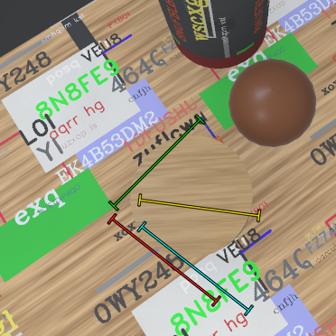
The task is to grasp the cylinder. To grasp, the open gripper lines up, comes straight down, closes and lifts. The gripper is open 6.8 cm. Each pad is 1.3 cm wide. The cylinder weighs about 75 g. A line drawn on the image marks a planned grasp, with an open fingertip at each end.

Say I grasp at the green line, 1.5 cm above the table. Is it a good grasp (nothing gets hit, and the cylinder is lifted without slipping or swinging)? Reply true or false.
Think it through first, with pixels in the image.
Open fingertips: (113, 205) and (200, 119)
Way in: clear.
The fingers overlap it by 3.4 cm from their tips.
They only catch its edge, so the first finger pushes it aside.
Answer: false
